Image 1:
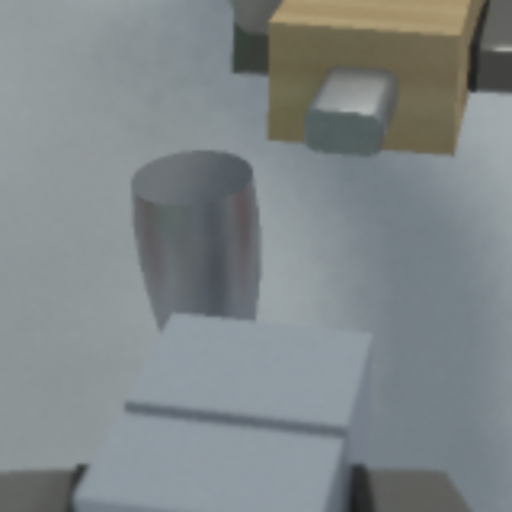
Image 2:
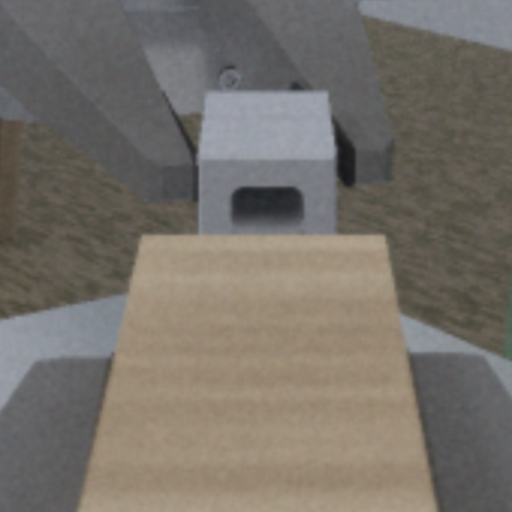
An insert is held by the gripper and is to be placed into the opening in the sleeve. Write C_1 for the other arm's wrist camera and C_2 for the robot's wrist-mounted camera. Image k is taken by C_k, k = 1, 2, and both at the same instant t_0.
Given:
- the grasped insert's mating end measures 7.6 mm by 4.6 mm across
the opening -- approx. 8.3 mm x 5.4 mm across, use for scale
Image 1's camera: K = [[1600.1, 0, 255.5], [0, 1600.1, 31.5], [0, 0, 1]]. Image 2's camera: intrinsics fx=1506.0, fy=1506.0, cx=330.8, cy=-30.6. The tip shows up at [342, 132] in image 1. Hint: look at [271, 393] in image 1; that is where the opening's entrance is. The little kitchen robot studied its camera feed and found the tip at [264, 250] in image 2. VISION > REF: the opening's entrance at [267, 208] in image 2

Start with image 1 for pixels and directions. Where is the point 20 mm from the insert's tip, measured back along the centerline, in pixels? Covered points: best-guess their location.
[371, 67]
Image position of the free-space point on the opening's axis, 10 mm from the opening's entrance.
[294, 332]
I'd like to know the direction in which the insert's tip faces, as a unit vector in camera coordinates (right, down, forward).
[-0.20, 0.29, -0.93]
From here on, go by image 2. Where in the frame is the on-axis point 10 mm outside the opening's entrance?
[267, 242]
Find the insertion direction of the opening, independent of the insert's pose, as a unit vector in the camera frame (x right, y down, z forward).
[-0.04, -0.20, 0.98]
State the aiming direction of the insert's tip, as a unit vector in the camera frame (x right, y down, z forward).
[-0.04, -0.20, 0.98]
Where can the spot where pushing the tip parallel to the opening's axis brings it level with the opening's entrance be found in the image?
[264, 133]
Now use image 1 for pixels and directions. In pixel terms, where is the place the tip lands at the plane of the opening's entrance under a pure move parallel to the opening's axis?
[276, 290]
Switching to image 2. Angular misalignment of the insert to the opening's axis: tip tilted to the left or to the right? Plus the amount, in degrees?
0°
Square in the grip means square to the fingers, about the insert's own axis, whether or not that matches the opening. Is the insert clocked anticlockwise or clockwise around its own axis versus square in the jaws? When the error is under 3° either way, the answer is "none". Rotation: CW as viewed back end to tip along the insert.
none
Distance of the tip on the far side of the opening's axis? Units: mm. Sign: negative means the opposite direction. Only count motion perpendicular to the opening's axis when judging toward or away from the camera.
-8.9
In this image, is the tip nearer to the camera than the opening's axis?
Yes
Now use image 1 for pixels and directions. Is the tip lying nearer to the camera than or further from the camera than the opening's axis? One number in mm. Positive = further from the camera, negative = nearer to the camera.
-8.5
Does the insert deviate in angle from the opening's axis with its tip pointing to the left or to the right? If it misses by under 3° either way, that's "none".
none
